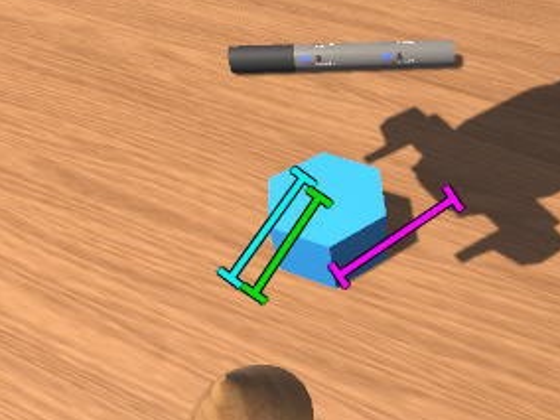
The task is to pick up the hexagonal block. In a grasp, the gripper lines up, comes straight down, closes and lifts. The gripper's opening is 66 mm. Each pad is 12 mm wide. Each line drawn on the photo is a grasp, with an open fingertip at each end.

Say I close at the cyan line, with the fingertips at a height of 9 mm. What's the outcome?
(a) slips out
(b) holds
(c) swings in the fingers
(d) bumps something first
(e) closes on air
a
